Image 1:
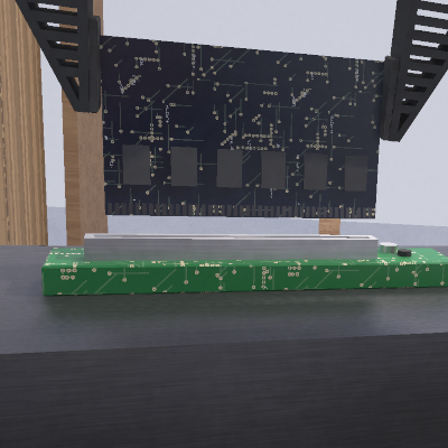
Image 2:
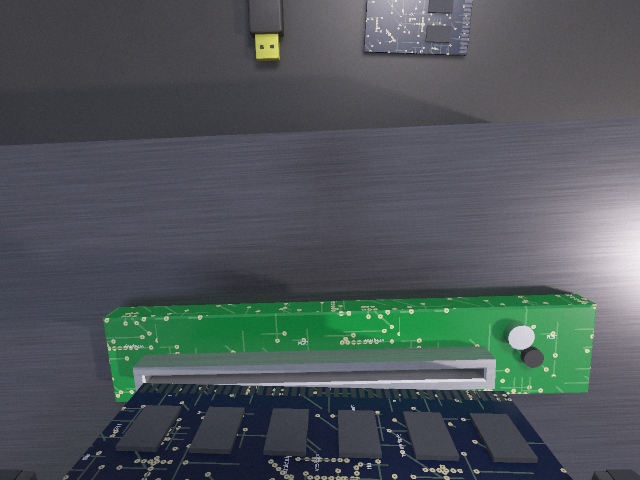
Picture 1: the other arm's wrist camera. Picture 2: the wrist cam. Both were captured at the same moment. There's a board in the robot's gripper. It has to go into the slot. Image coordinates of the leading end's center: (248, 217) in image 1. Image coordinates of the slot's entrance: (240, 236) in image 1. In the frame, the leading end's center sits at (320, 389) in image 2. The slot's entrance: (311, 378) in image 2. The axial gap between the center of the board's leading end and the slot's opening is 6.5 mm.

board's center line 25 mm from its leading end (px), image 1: (249, 141)
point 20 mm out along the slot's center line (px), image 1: (241, 176)
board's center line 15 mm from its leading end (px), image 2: (319, 433)
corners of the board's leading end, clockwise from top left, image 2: (152, 382), (495, 390), (494, 396), (152, 388)
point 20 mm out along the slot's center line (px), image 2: (308, 431)
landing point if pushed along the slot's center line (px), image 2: (321, 374)
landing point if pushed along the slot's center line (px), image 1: (247, 236)

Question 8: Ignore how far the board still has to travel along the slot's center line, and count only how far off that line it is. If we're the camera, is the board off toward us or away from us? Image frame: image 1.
away from us

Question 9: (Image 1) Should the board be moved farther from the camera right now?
No

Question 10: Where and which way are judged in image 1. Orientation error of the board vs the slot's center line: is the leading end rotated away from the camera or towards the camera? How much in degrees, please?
0.4° away

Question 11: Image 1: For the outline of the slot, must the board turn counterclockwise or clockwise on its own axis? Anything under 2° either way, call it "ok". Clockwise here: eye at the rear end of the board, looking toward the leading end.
counterclockwise

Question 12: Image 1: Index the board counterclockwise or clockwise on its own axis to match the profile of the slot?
counterclockwise

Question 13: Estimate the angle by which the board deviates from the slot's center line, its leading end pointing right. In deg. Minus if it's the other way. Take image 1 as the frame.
0.4

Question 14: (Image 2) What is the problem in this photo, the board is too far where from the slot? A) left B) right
B

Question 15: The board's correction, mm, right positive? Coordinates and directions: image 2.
-2.4 mm
